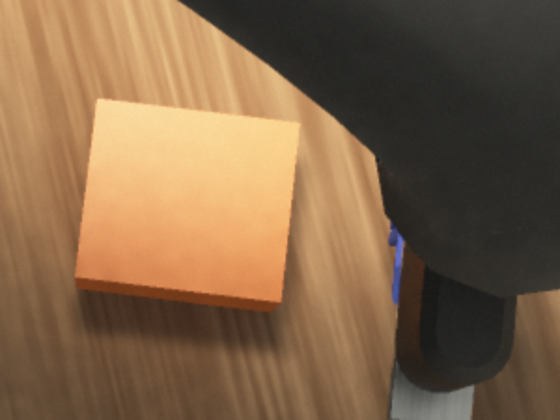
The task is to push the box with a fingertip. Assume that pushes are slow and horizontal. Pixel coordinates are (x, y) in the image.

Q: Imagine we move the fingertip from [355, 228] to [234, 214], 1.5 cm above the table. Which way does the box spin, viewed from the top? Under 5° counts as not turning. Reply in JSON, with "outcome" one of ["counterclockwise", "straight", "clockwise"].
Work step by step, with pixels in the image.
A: In the image, it goes mostly left.
The center of mass is at [185, 207].
The push's line passes through the center of mass.
Pushing left, through the center of mass, slides it with almost no turn.
Answer: {"outcome": "straight"}
